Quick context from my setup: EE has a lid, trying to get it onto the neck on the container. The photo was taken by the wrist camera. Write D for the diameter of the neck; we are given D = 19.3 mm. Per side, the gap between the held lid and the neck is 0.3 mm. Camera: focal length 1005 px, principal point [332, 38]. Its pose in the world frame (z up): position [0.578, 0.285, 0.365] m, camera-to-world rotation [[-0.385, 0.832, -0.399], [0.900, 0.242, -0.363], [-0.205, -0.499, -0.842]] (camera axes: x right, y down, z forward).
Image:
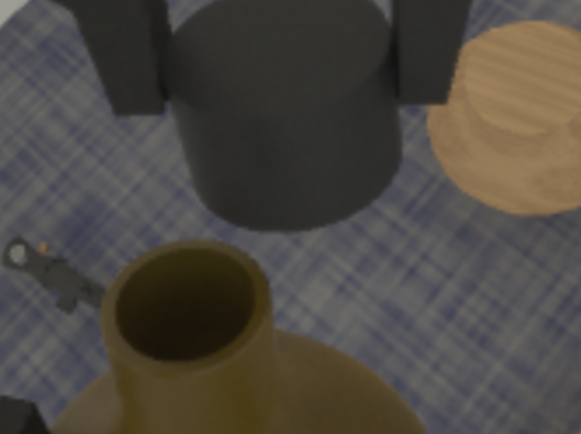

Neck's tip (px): [185, 301]
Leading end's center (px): [297, 156]
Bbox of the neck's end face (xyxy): [98, 236, 270, 376]
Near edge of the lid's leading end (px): [312, 232]
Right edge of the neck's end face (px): [270, 289]
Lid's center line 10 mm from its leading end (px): [283, 86]
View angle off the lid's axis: 49°
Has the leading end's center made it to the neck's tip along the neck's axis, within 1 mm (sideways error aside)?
No
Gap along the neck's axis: 13.2 mm
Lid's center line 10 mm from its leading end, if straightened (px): [292, 87]
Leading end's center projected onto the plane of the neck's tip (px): [302, 236]
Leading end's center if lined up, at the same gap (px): [170, 220]
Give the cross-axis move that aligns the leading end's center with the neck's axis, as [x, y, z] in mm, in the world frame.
[12.7, -7.6, 5.7]
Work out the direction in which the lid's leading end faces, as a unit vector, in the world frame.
[0.40, 0.10, -0.91]
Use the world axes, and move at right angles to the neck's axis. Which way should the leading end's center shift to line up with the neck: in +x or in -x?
+x
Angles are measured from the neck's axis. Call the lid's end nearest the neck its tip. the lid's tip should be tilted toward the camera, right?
no
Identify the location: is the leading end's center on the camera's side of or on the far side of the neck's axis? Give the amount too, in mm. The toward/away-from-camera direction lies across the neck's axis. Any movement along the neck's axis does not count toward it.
7.0 mm to the far side
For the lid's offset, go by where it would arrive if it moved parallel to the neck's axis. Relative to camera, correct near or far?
Near
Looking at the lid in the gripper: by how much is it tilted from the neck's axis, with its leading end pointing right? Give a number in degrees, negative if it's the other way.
5
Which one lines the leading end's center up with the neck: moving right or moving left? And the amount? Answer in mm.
14.3 mm left
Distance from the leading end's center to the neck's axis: 15.9 mm
